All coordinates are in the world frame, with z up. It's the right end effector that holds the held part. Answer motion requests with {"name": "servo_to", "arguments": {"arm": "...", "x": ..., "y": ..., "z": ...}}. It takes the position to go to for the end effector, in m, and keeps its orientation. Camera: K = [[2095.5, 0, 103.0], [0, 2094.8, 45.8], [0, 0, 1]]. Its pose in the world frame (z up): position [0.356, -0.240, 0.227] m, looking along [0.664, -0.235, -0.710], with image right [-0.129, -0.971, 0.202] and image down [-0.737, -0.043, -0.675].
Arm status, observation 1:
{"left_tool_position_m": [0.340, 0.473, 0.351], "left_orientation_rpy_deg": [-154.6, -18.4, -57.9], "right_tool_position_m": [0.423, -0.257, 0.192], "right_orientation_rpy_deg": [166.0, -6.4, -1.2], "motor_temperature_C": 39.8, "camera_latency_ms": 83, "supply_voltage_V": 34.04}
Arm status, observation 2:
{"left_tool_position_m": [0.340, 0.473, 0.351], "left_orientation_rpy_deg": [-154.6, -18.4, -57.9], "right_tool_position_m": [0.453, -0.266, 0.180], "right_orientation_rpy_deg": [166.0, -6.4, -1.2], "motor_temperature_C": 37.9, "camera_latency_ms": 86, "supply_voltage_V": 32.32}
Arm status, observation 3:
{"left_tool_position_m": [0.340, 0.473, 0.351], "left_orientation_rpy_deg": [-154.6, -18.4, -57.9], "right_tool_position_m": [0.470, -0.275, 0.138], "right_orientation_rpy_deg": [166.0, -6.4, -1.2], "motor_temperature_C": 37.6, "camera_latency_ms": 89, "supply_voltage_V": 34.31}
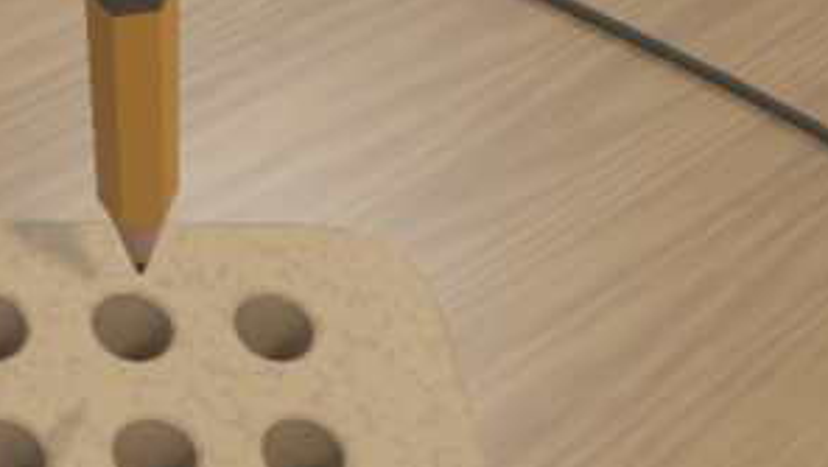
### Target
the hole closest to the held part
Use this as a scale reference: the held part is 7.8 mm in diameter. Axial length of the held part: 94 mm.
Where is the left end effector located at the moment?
[0.340, 0.473, 0.351]

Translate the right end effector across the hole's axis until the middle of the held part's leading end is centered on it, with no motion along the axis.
{"name": "servo_to", "arguments": {"arm": "right", "x": 0.472, "y": -0.277, "z": 0.138}}
